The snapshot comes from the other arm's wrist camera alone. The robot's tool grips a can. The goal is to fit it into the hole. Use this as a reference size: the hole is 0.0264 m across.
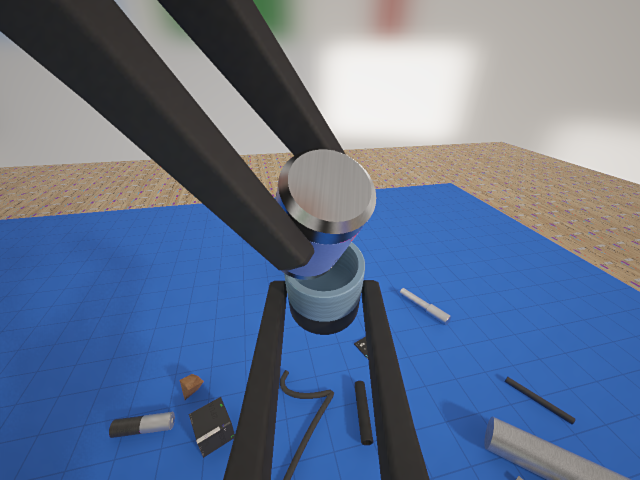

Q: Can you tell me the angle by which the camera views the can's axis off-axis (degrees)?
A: 24 degrees
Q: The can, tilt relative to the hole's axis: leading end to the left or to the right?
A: Left
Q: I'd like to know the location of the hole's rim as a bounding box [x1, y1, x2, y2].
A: [289, 237, 358, 291]
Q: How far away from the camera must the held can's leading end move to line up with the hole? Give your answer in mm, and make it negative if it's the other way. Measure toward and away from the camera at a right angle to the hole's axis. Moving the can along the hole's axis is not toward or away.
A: 1.9
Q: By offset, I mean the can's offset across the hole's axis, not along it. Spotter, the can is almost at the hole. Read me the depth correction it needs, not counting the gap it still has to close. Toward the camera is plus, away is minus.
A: -1.9 mm
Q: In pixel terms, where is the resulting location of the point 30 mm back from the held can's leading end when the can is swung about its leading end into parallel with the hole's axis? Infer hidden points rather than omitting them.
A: (297, 176)
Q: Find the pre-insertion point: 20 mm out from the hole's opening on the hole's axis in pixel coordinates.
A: (323, 224)
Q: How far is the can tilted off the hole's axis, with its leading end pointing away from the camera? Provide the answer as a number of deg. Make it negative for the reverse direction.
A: 19
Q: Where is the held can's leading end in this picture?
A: (303, 248)
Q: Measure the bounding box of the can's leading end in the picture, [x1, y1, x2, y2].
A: [274, 223, 330, 275]
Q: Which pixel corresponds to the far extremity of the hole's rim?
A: (322, 237)
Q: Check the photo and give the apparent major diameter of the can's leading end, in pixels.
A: 57 px
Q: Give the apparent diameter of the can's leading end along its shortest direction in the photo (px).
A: 51 px
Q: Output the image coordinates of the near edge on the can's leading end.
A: (301, 275)
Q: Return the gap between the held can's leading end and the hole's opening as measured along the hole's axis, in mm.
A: 10.4 mm
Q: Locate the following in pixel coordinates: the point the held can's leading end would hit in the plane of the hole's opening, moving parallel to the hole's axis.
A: (304, 266)
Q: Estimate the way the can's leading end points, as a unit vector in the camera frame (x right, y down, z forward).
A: [-0.21, 0.41, 0.89]
